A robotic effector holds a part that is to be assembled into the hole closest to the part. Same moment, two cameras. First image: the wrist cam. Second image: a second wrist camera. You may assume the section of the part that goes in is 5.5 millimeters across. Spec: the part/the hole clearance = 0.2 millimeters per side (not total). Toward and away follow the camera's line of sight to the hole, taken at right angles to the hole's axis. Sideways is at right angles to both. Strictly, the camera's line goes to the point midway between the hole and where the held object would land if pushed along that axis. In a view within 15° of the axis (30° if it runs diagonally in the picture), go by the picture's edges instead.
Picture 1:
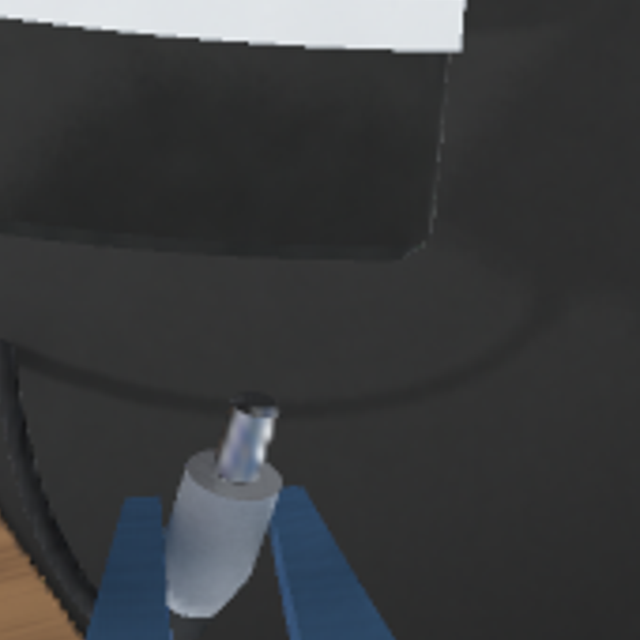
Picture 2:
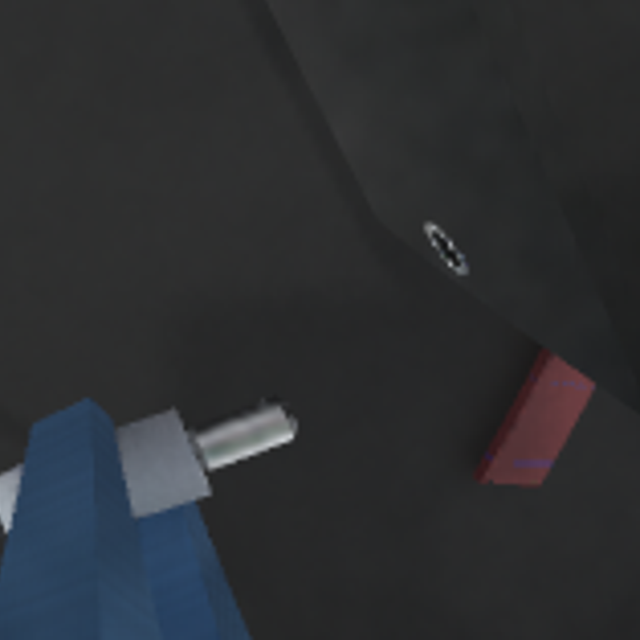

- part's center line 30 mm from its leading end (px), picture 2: [21, 504]

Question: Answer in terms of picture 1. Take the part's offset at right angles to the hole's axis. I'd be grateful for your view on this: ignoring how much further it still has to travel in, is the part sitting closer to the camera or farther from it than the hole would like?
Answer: closer

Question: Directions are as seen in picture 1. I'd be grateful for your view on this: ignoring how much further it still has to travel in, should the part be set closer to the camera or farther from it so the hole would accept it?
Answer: farther
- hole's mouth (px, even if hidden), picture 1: [269, 163]
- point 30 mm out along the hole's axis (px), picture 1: [246, 391]

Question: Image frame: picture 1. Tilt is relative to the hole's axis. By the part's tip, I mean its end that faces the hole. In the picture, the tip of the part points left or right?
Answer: right

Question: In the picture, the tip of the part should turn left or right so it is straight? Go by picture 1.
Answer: left
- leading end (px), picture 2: [291, 414]

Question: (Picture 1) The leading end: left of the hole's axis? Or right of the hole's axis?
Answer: right
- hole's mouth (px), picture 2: [446, 249]
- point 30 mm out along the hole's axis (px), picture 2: [227, 386]

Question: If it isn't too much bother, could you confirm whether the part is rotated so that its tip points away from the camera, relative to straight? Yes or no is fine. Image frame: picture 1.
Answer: No
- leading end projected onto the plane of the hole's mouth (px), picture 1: [281, 185]
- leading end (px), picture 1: [258, 400]
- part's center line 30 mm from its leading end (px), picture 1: [196, 587]
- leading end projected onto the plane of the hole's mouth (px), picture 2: [492, 282]

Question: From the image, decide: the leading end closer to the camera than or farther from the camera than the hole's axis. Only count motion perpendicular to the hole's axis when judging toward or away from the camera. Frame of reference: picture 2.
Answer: closer

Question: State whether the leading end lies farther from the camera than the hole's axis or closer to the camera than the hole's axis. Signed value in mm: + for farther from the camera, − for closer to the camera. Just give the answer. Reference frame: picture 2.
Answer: -7.9
